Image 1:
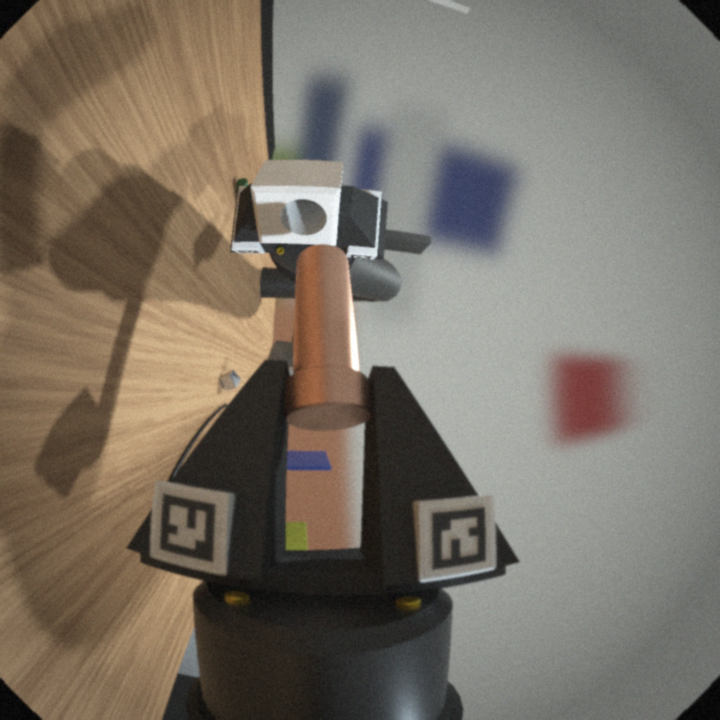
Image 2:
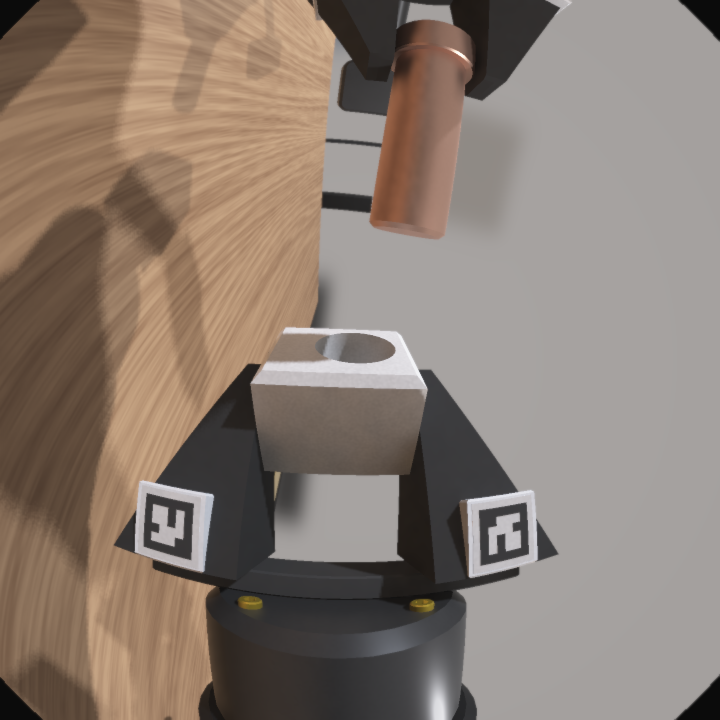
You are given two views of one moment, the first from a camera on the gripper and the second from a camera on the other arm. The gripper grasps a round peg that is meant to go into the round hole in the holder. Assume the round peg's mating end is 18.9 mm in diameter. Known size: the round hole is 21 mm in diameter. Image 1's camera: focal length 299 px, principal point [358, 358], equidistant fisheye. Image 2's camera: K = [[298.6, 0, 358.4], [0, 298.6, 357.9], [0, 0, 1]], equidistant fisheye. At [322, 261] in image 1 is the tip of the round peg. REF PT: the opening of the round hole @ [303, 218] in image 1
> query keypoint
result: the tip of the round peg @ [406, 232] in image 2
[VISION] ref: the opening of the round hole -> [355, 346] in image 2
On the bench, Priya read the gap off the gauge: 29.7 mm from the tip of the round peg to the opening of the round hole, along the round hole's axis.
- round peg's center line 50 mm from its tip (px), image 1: [326, 385]
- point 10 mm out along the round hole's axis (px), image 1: [300, 231]
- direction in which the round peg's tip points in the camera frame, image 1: [-0.09, -0.87, 0.48]
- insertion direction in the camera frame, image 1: [0.01, -0.89, 0.45]
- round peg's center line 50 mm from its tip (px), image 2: [431, 67]
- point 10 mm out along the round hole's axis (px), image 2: [357, 308]
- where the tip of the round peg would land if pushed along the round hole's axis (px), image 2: [395, 344]
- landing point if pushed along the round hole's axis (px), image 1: [328, 215]
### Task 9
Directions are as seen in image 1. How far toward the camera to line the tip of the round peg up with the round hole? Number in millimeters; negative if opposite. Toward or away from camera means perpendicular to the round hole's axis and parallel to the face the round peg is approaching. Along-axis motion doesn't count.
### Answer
-4
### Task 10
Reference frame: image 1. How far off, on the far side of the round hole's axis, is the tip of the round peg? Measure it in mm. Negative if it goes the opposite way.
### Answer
-4
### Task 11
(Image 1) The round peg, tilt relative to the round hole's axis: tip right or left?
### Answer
left
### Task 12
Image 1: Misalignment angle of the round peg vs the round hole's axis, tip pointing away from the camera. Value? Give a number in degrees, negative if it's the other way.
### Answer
+4
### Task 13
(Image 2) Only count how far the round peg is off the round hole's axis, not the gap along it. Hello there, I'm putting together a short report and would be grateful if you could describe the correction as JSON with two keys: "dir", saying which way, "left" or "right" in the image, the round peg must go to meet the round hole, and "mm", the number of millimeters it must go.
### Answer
{"dir": "left", "mm": 11}
